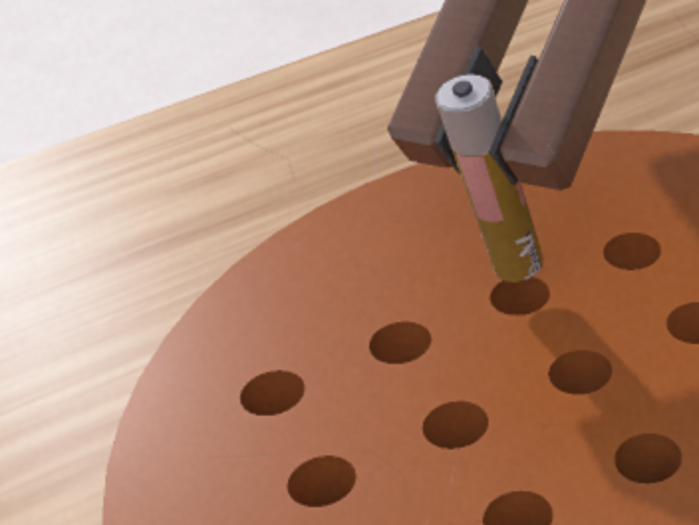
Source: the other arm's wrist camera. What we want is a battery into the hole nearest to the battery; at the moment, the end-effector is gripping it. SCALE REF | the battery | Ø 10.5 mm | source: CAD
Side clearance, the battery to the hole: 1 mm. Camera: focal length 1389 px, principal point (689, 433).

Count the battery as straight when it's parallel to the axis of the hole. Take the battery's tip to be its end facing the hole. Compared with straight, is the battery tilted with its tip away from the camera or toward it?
It's tilted with its tip away from the camera.
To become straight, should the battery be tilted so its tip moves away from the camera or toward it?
It should be tilted so its tip moves toward the camera.
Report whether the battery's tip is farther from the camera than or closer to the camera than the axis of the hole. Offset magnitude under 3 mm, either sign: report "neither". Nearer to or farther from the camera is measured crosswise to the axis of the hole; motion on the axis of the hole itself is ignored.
neither
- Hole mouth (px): (519, 295)
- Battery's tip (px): (518, 264)
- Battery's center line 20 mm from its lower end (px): (495, 191)
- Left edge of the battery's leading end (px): (494, 270)
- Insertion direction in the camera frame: [0.02, 0.68, 0.73]
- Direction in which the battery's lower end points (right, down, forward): [0.13, 0.61, 0.78]
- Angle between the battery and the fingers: 72°
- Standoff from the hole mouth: 0.0072 m
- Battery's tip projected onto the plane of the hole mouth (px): (522, 291)
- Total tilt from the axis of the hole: 8°
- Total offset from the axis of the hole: 0.0013 m
